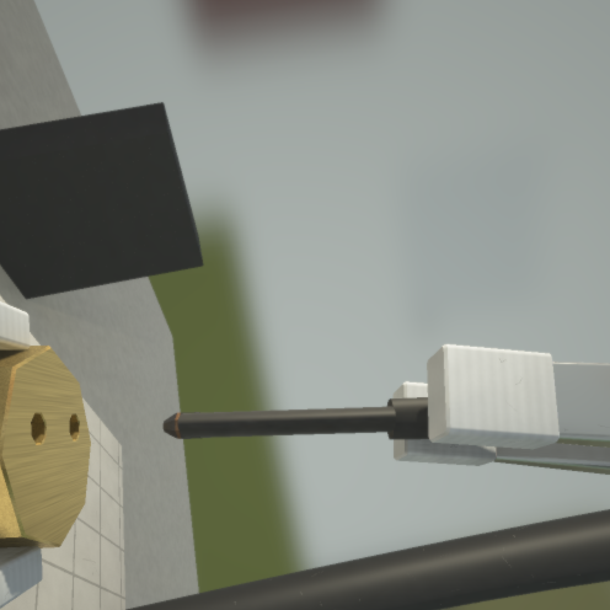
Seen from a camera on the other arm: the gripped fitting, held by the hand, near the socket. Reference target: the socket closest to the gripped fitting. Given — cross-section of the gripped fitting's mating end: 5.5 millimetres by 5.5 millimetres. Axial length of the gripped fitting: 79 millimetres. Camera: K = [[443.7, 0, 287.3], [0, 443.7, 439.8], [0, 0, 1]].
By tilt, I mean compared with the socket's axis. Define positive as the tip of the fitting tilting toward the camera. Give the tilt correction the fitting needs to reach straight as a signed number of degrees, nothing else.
8
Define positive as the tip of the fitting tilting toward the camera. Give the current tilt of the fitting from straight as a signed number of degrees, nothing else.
-8
